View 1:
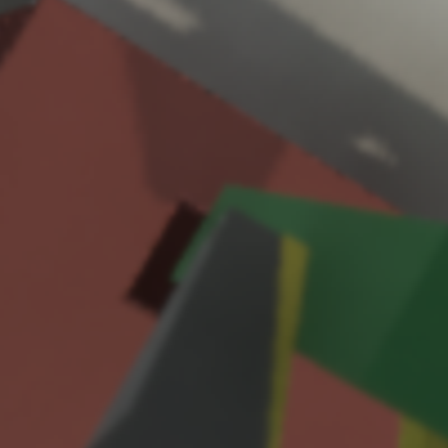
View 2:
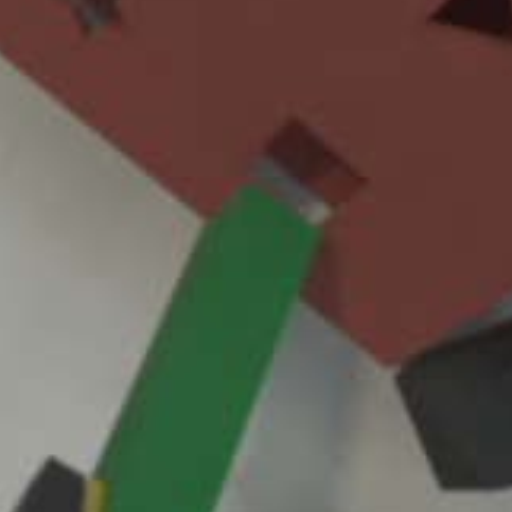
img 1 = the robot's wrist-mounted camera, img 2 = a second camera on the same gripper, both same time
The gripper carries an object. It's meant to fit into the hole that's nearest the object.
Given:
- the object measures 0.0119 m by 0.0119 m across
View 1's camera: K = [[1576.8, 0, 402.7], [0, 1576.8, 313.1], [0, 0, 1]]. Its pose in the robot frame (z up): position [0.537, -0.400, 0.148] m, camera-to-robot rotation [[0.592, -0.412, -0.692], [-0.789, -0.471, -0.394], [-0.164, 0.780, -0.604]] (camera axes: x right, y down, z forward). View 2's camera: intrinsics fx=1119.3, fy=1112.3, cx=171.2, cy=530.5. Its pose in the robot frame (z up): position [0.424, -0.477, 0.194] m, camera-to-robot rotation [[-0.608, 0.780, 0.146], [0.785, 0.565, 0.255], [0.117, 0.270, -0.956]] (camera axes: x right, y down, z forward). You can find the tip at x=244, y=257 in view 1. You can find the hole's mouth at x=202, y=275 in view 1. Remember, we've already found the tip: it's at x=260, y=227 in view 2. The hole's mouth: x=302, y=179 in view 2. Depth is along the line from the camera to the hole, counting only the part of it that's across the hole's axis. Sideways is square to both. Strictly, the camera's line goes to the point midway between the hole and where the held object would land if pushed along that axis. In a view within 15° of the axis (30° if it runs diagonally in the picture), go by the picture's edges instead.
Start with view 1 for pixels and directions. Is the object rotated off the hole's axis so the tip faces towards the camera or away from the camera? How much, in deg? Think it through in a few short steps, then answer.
If it were straight, the object would be seen about 17° from end-on
It's seen about 12° from end-on
Its tail end leans 17 - 12 = 5° towards the camera, so its tip points away from the camera
So: 5° away

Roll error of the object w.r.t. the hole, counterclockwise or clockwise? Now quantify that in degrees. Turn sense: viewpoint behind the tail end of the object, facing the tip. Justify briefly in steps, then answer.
Across its tip, its midline runs from x=218, y=304 to x=271, y=211
Matched to the hole, that would run from x=218, y=304 to x=271, y=211
So it's rolled about 0°
So: 0°

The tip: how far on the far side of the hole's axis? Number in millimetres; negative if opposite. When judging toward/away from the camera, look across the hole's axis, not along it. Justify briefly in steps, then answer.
View 1: tip at x=244, y=257, hole at x=202, y=275
View 2: tip at x=260, y=227, hole at x=302, y=179
Let g be the gap along the axis, d the offset away from view 1's camera, and s the offset downward in view 1
s ≈ -4.0 mm
In view 1 it looks 3.1 mm out along the axis: 0.28 g + 0.96 d + 0.04 s = 3.1
In view 2 it looks 8.1 mm out along the axis: 0.68 g - 0.13 d - 0.72 s = 8.1
Solving: g = 7.9 mm, d = 1.1 mm
So: 1.1

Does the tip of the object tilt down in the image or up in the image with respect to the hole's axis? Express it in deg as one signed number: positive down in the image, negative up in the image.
0

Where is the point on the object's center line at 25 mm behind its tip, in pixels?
x=293, y=277

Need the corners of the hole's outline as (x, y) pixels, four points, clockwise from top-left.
x=182, y=198, x=277, y=254, x=221, y=351, x=125, y=298

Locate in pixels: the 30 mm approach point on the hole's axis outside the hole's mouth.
x=277, y=317

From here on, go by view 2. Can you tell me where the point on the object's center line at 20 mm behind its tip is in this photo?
x=214, y=338

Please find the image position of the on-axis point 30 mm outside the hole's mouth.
x=217, y=332

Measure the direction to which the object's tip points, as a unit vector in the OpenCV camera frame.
[0.33, -0.83, 0.45]

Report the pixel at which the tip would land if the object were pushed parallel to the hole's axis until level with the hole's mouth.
x=281, y=191

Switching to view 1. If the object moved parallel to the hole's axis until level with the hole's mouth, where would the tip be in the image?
x=226, y=249

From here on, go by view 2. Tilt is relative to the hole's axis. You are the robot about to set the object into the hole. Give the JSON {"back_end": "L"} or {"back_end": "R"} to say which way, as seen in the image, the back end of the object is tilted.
{"back_end": "R"}
